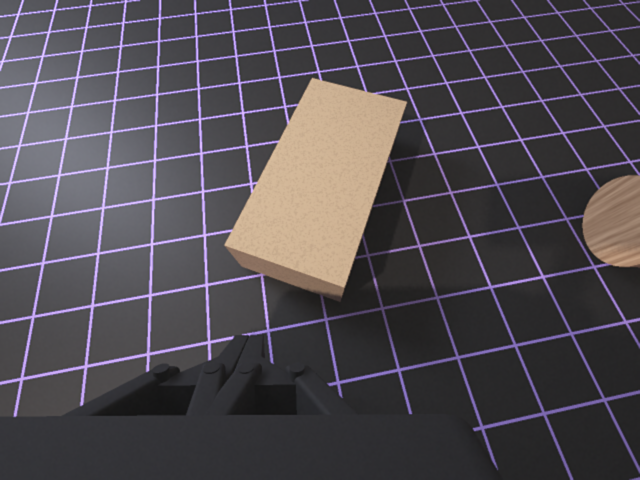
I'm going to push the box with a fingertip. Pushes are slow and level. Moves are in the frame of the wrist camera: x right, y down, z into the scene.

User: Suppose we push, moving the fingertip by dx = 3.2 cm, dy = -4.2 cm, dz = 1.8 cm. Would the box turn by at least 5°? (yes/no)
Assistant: yes
